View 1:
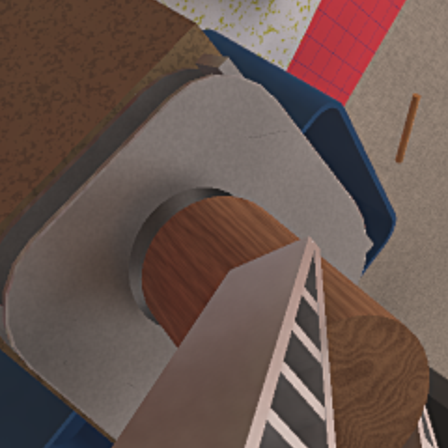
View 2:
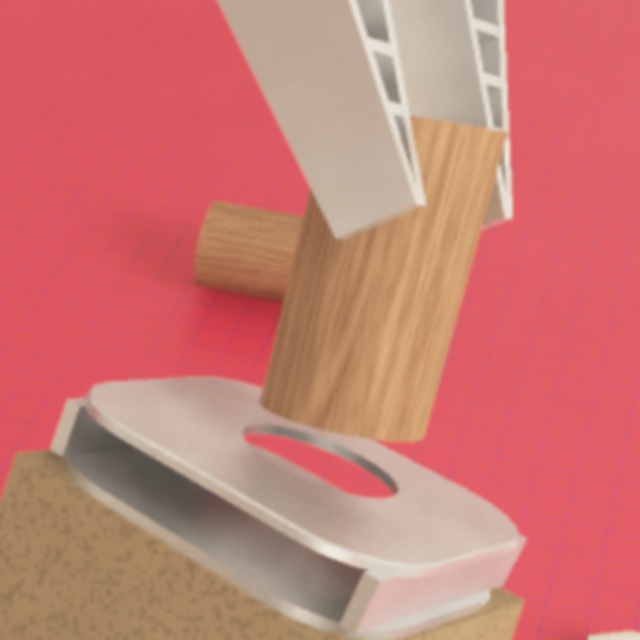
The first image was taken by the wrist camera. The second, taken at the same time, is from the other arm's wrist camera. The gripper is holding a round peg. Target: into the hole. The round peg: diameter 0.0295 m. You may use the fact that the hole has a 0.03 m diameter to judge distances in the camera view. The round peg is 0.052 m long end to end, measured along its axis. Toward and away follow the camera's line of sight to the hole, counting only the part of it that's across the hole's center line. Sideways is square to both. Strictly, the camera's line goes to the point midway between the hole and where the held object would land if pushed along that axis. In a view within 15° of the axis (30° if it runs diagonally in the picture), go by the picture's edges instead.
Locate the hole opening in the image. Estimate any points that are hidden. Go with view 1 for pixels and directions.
(197, 260)
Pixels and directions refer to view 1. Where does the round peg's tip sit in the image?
(215, 268)
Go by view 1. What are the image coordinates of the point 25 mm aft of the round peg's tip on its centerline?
(269, 324)
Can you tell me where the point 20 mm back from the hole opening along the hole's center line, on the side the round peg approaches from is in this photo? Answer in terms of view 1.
(249, 288)
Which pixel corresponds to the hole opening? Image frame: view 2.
(320, 460)
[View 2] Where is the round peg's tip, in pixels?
(340, 418)
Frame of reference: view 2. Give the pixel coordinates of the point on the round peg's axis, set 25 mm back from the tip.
(376, 280)
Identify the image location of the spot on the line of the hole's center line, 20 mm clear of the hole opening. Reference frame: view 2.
(364, 358)
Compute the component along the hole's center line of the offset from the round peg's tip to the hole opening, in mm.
8.3
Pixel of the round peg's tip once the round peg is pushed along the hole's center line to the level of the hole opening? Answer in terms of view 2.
(322, 459)
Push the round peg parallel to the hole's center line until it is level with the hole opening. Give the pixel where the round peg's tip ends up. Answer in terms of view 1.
(194, 257)
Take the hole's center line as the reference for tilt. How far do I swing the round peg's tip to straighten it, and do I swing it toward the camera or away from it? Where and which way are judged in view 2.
4°, away from the camera
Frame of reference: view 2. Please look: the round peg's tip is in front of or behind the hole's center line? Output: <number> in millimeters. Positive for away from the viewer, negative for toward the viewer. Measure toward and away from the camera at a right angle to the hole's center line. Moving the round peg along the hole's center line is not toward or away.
0.9
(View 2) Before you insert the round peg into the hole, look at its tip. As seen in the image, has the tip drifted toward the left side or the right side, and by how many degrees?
The right side, 9 degrees
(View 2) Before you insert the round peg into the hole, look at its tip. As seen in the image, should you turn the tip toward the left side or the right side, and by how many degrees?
The left side, 9 degrees
